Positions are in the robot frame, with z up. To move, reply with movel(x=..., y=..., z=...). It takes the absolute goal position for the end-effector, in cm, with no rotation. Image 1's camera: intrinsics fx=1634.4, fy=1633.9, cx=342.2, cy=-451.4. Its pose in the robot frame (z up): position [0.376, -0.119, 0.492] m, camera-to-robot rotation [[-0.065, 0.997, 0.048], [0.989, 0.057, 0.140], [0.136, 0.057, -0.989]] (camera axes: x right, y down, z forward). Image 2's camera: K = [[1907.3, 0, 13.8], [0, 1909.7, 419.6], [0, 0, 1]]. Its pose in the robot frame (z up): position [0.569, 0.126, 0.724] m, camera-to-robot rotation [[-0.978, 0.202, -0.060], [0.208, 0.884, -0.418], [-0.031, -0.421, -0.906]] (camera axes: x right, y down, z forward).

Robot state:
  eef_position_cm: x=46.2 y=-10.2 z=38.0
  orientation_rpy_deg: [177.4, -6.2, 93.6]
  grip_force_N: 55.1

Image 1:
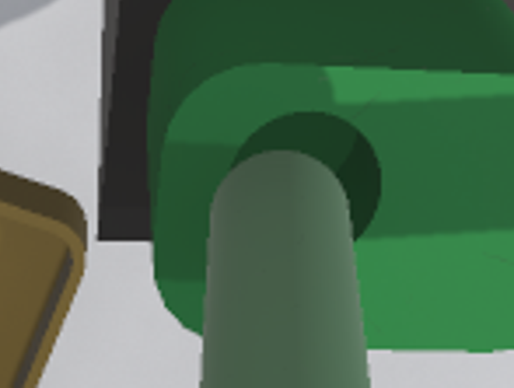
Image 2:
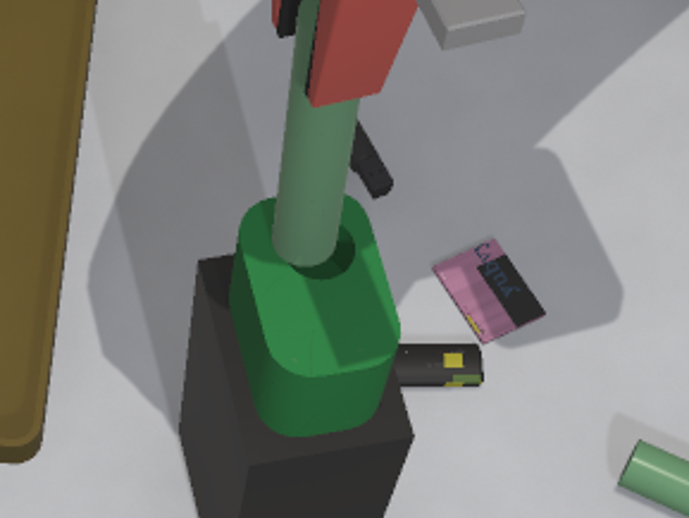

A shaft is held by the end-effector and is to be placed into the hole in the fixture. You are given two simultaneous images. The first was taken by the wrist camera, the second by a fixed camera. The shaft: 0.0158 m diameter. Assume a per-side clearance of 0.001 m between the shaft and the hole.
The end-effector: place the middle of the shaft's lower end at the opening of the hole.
movel(x=45.9, y=-9.9, z=37.9)
